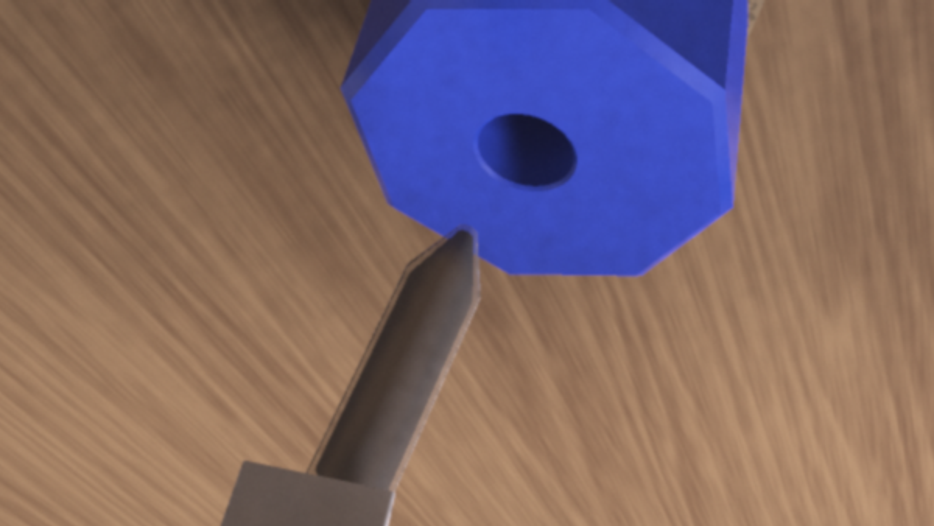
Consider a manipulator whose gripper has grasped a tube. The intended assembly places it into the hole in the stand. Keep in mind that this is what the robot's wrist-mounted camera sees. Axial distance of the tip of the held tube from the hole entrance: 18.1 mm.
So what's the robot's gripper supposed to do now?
Swing the tube's rear end 9 deg right and 7 deg closer to the camera, pivoting on its leading end. Move the tube 5.0 mm right and 2.1 mm farther from the camera. Then guide it straight in.
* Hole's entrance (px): [525, 153]
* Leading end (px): [467, 230]
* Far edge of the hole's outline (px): [517, 186]
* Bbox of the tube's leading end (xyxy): [458, 224, 476, 236]
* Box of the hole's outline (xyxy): [476, 116, 573, 188]
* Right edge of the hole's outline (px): [572, 167]
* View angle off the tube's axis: 57 deg
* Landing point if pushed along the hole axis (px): [491, 132]
